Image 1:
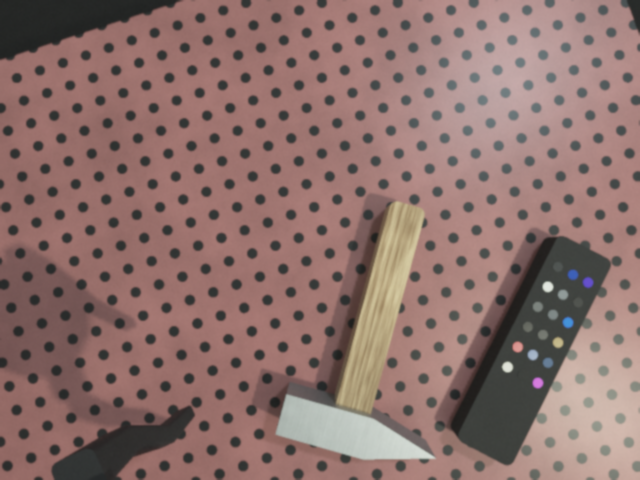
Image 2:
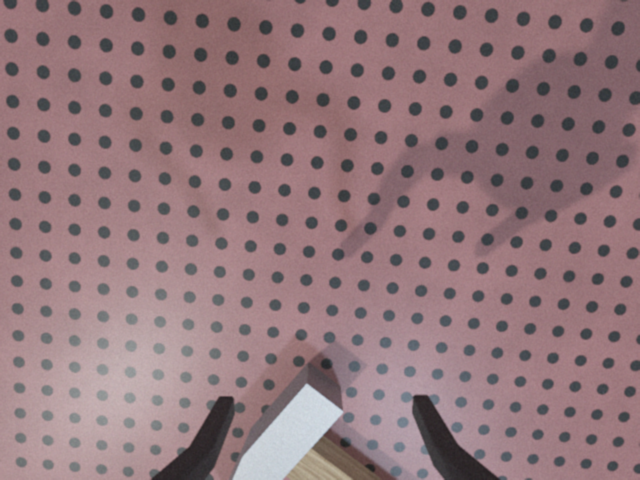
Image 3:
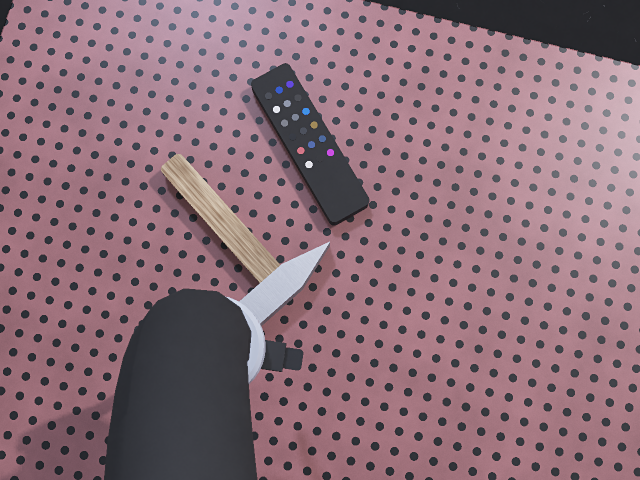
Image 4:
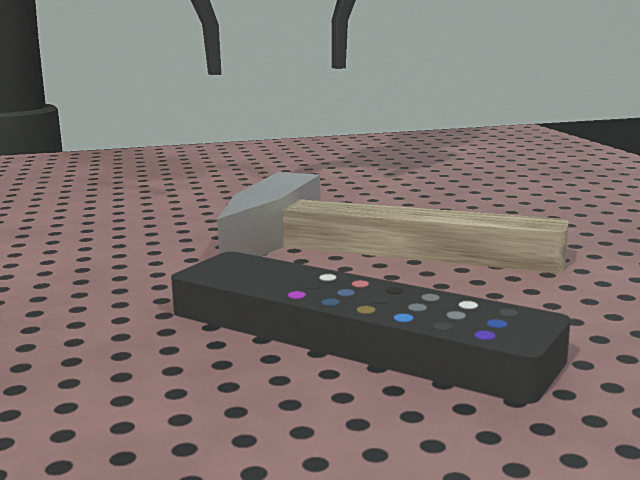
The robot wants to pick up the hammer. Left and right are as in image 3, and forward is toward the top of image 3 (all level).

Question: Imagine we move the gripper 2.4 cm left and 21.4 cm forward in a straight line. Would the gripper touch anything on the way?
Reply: No.
